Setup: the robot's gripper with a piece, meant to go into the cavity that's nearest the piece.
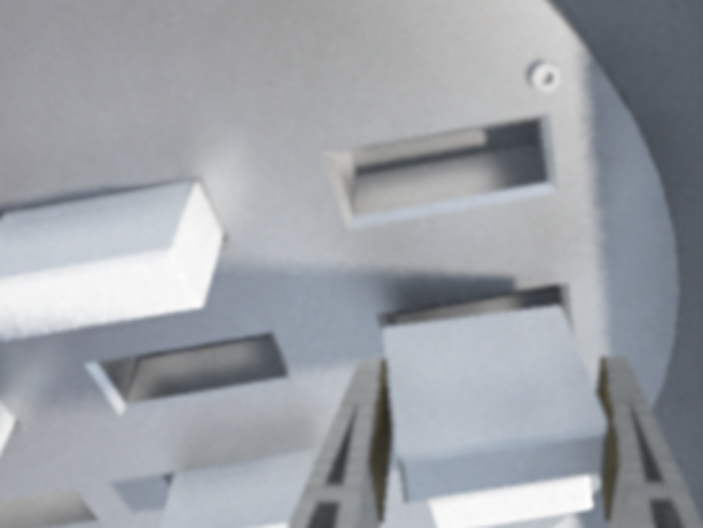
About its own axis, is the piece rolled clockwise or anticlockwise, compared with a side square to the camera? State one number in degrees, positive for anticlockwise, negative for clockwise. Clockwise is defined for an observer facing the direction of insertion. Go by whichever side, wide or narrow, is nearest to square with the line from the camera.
-9
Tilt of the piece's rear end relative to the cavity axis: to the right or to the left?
Right
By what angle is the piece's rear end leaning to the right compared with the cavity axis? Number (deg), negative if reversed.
5
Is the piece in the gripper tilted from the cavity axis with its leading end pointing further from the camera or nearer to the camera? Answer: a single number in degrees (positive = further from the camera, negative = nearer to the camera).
2
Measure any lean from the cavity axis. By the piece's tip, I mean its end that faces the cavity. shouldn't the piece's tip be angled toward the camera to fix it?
yes
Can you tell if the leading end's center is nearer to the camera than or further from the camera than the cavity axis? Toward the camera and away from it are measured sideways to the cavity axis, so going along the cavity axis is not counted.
Nearer
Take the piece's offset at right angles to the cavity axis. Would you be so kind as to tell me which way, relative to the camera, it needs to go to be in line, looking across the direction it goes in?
Away from the camera
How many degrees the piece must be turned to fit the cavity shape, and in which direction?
8° counterclockwise
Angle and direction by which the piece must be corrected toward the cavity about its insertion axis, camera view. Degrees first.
8° counterclockwise
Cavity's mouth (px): [477, 326]
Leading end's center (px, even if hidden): [472, 337]
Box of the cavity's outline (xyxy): [384, 287, 567, 363]
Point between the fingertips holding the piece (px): [493, 389]
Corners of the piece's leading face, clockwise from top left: [387, 328], [554, 307], [553, 345], [392, 366]
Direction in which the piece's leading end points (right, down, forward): [-0.18, -0.62, 0.77]
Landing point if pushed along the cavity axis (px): [471, 320]
